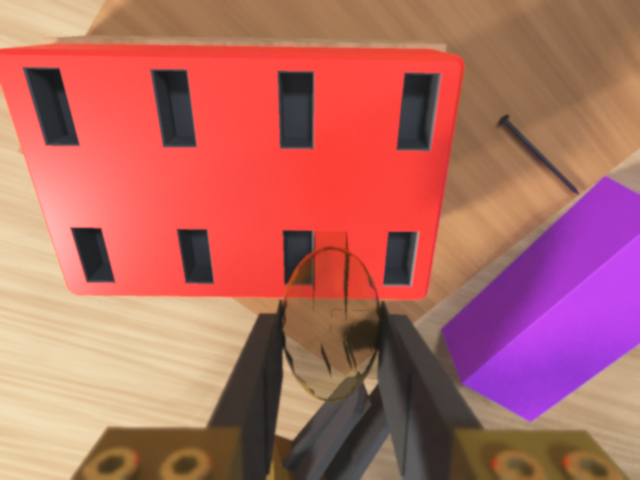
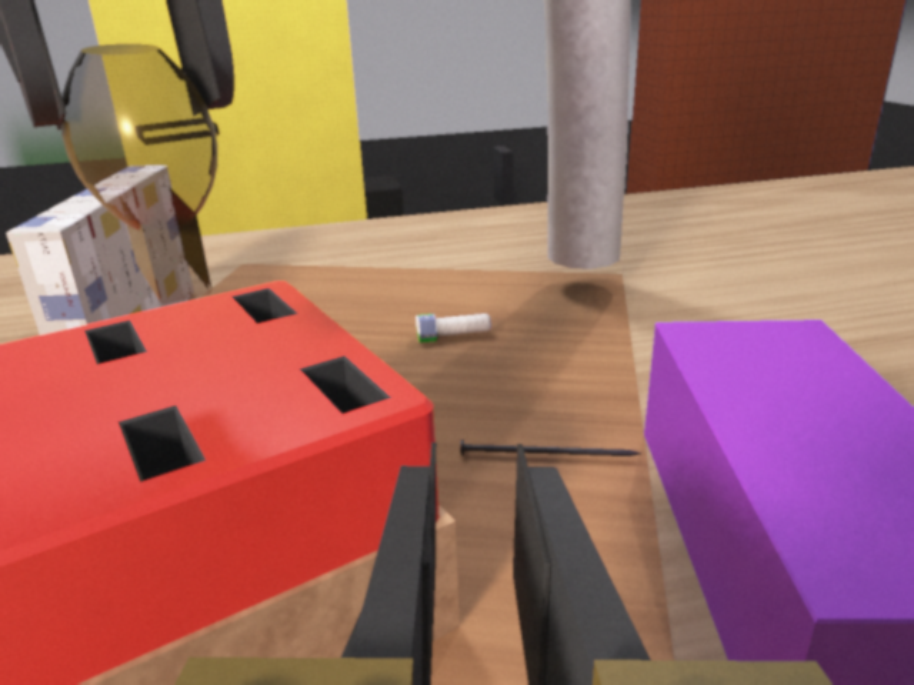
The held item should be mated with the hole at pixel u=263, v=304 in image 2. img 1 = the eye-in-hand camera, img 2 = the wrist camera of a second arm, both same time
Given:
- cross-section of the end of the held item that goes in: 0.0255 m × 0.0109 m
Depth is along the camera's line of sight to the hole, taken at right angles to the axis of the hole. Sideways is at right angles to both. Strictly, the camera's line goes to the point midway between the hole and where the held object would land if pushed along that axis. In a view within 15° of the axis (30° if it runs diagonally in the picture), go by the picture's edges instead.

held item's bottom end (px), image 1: [329, 261]
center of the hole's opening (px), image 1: [417, 113]
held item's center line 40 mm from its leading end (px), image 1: [331, 344]
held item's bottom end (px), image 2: [173, 280]
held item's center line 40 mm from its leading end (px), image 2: [131, 97]
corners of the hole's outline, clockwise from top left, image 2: [233, 296], [267, 288], [295, 313], [258, 323]
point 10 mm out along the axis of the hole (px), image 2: [258, 275]
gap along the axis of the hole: 29.5 mm
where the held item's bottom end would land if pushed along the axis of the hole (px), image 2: [199, 392]
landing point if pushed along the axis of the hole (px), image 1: [328, 224]
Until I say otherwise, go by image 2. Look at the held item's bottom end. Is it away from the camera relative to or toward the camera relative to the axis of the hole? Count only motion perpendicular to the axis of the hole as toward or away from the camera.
toward
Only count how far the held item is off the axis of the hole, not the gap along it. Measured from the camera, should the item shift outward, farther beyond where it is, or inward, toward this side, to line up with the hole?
Outward
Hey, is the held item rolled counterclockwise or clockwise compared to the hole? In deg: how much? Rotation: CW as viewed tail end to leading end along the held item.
0 degrees
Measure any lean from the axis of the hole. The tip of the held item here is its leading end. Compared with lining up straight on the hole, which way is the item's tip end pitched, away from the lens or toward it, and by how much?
Away from the lens, 3°
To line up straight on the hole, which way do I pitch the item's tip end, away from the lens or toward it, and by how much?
Toward the lens, 3°
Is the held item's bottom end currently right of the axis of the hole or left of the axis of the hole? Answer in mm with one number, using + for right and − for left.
-21.2
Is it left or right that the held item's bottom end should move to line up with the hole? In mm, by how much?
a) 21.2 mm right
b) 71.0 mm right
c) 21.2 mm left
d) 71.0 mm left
a
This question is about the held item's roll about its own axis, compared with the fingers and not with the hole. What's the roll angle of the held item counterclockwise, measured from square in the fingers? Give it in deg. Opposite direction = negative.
0
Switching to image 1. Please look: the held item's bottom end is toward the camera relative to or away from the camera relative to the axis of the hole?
away
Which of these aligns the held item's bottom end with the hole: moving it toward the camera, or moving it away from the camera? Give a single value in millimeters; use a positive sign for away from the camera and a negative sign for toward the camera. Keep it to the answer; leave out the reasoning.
-31.0
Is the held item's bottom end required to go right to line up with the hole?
yes
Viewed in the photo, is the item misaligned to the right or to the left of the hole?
Left
